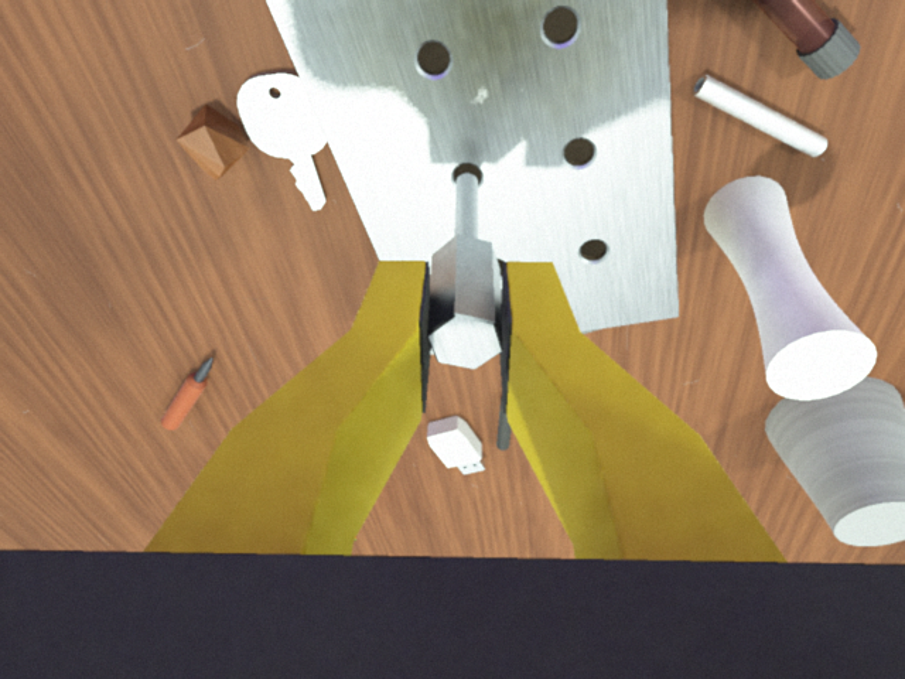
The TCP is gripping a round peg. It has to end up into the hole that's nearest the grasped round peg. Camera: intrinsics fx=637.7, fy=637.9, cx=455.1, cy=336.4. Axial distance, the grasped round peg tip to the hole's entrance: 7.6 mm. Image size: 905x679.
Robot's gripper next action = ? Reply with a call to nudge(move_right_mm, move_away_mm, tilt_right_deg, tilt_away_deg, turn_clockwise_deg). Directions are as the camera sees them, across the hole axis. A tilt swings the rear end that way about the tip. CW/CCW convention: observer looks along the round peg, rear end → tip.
nudge(0.0, 2.9, -2, 0, 0)
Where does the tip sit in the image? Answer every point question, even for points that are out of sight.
(467, 183)
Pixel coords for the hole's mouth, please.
(467, 178)
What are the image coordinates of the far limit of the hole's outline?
(466, 190)
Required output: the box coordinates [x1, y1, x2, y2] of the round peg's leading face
[455, 173, 478, 193]
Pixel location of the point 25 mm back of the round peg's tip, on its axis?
(466, 240)
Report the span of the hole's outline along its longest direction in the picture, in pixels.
29
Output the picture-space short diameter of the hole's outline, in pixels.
26
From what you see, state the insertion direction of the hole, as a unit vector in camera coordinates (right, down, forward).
[0.05, -0.70, 0.71]
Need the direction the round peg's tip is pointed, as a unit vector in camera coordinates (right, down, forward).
[0.02, -0.70, 0.72]
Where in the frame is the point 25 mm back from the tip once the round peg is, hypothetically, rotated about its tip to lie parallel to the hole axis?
(462, 240)
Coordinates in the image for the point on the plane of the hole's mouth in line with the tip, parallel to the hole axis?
(468, 168)
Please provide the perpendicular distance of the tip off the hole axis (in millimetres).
2.9
